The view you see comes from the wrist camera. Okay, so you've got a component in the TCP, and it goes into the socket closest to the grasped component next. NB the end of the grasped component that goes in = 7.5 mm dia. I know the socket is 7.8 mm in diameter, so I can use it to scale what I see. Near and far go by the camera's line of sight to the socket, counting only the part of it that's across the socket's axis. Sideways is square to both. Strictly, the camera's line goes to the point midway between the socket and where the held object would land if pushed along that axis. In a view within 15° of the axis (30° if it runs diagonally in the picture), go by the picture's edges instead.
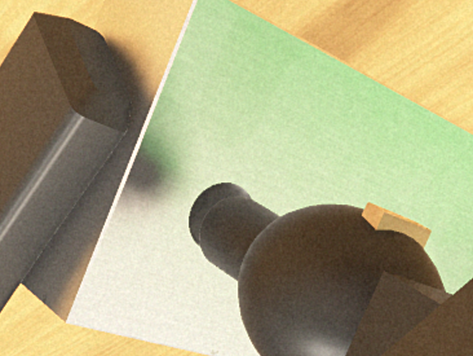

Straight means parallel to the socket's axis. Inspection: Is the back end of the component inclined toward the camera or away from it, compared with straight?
The back end is inclined 2° away from the camera.
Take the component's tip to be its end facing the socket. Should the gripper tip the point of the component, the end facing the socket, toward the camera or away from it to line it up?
Away from it
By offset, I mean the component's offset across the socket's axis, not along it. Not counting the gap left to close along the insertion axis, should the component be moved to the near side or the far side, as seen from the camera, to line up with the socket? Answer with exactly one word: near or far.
far
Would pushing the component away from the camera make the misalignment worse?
No
